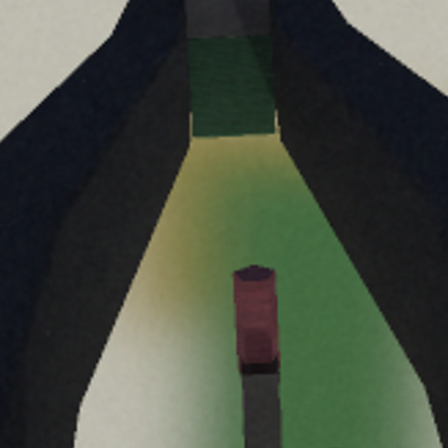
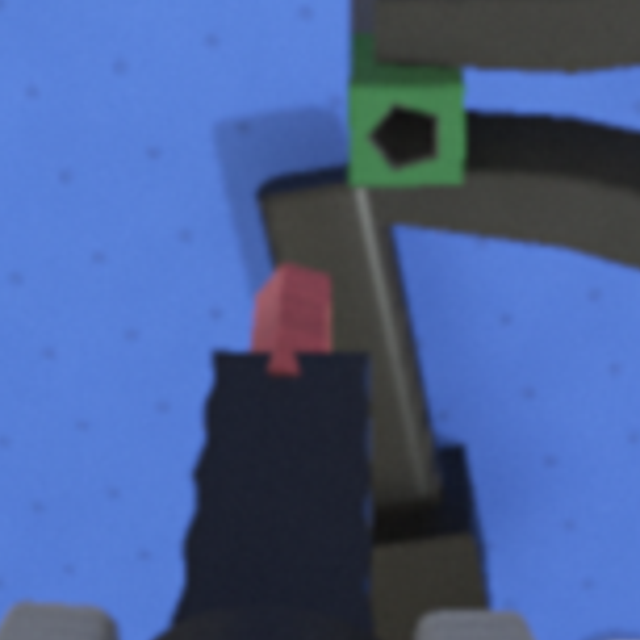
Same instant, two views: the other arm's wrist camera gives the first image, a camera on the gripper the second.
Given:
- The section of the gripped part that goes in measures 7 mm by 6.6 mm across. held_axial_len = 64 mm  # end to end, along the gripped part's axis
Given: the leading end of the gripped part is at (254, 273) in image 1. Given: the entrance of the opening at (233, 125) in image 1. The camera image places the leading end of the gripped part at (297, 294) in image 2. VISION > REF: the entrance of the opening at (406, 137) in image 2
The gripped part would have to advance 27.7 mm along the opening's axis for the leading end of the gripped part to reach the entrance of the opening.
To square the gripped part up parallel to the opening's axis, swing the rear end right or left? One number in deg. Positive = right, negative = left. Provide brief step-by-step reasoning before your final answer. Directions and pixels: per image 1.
Tip at (254, 273)
20 mm back along its center line: (260, 391)
If it were straight, that would be at (260, 391)
The difference has a component of 0.0 px right
At about 6.16 px/mm, that's 0.0 / 6.16 = 0.0 mm
Its rear end leans asin(0.0 / 20) = 0° that way
Answer: 0
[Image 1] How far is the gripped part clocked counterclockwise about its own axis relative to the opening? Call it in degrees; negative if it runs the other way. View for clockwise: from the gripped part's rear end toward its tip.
0
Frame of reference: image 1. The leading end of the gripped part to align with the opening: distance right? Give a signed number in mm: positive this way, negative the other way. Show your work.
Tip at (254, 273), opening at (233, 125)
Gap along the axis ≈ 27.7 mm
Pushed straight in, it lands at (245, 105)
Its miss has a component of 13.1 px right
Scale that way ≈ 6.5 px/mm
Offset = 13.1 / 6.5 = 2.0 mm
Answer: -2.0
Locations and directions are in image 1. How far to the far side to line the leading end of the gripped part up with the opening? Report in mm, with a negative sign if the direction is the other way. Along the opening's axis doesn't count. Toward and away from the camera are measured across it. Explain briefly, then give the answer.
Image 1: tip at (254, 273), opening at (233, 125)
Image 2: tip at (297, 294), opening at (406, 137)
Let g be the gap along the axis, d the offset away from image 1's camera, and s the offset to the right in image 1
s ≈ 2.0 mm
In image 1 it looks 23.7 mm out along the axis: 0.96 g - 0.28 d = 23.7
In image 2 it looks -10.7 mm across the axis (right is positive): -1.0 d - 0.07 s = -10.7
Solving: g = 27.8 mm, d = 10.6 mm
Answer: -10.6
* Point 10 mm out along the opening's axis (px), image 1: (237, 190)
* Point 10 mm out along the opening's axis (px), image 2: (409, 181)
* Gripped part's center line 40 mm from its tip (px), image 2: (276, 608)
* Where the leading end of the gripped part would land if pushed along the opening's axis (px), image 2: (306, 155)
